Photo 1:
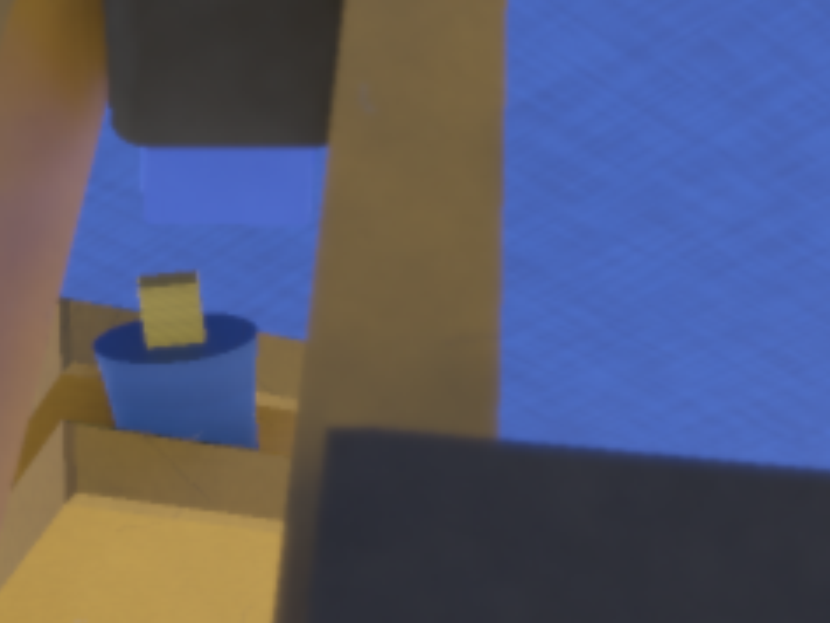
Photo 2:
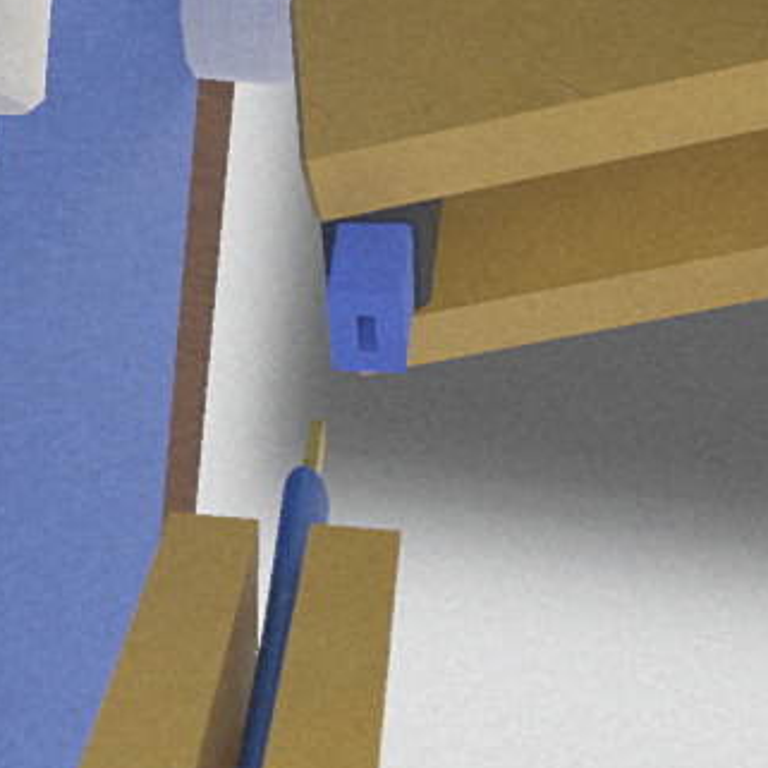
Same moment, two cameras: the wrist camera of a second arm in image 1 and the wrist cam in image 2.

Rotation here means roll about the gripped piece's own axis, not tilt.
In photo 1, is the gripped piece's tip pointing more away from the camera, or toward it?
Toward
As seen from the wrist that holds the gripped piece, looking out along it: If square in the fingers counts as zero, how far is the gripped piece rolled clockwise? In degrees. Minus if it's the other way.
0.0
